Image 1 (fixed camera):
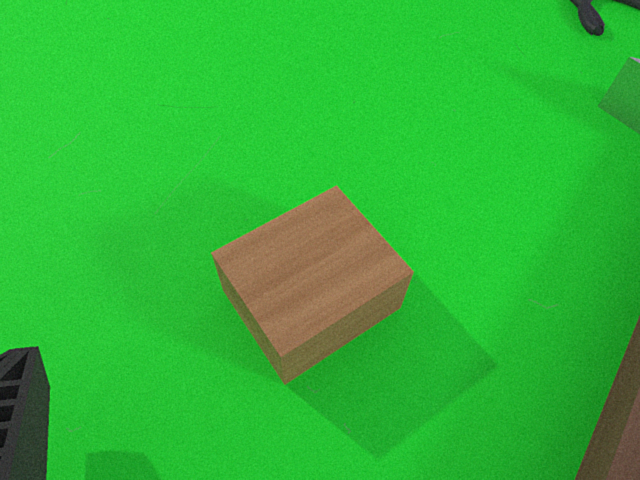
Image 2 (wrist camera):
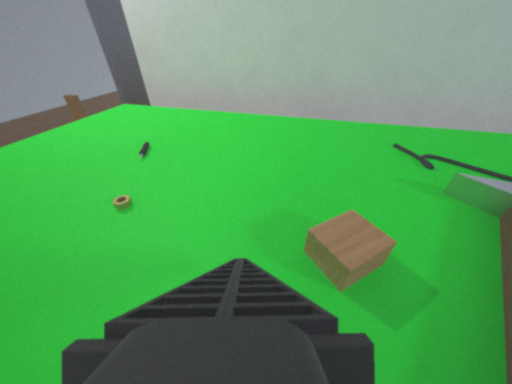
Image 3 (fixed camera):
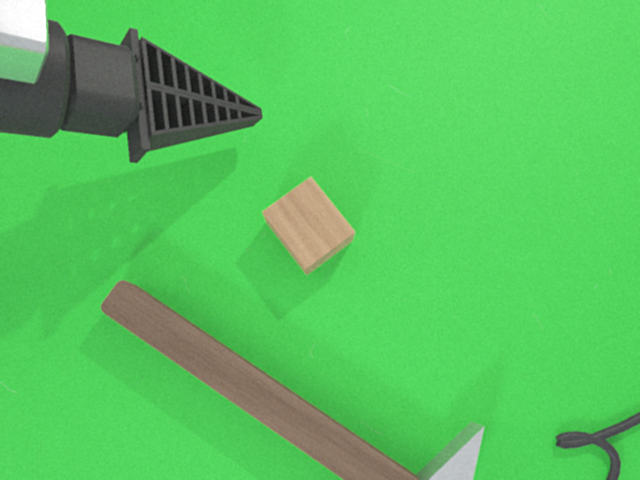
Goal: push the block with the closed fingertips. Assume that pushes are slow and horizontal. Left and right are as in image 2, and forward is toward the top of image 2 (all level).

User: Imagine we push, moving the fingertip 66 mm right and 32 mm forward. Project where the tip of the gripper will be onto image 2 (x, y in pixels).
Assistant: (319, 234)

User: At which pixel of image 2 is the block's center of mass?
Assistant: (346, 246)

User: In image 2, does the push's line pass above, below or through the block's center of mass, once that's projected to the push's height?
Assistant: Above it

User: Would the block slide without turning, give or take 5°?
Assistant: No
